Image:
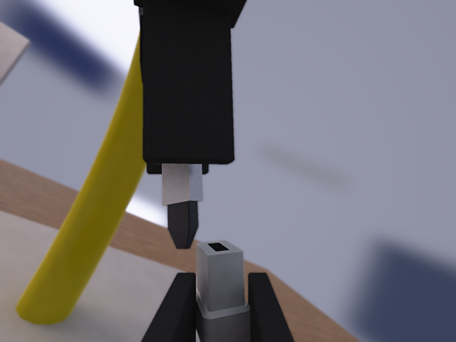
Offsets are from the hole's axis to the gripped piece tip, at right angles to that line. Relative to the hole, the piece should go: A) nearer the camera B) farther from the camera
B
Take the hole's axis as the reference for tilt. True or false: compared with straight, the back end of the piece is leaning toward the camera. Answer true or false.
false
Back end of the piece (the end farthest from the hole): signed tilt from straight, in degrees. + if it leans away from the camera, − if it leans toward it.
7.6°
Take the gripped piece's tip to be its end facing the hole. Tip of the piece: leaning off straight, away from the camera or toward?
Toward
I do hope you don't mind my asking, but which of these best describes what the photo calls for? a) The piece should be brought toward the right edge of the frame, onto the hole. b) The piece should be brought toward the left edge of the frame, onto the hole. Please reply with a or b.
a
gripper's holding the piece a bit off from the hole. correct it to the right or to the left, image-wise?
to the right
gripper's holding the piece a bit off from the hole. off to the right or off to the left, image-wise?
to the left
